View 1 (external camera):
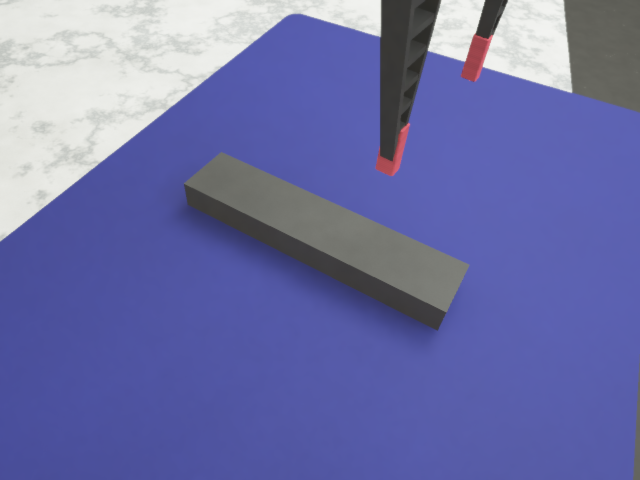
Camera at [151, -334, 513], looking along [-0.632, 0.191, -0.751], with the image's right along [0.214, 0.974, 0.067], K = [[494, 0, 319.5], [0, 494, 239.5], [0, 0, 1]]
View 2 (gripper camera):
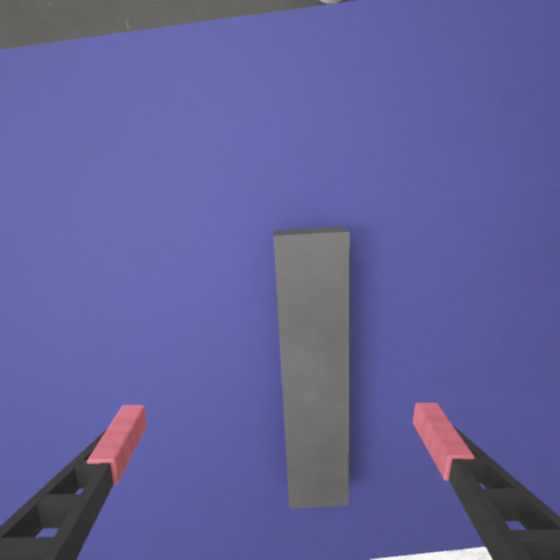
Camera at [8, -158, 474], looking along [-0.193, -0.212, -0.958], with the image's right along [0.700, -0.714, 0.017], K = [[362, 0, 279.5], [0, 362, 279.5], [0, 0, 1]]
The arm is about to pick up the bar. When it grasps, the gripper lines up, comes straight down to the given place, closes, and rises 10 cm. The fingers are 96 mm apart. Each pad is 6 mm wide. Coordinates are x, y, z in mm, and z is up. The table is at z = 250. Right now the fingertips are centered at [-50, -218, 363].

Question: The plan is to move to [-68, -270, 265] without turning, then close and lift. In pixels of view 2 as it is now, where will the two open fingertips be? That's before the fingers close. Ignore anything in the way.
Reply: [242, 382] and [388, 381]

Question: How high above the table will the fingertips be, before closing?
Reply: 15 mm

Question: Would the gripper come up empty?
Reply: No

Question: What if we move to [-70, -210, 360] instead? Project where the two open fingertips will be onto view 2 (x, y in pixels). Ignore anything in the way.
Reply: [98, 431] and [357, 429]

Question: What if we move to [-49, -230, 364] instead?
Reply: [174, 435] and [439, 432]

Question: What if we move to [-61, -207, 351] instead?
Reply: [115, 395] and [362, 393]
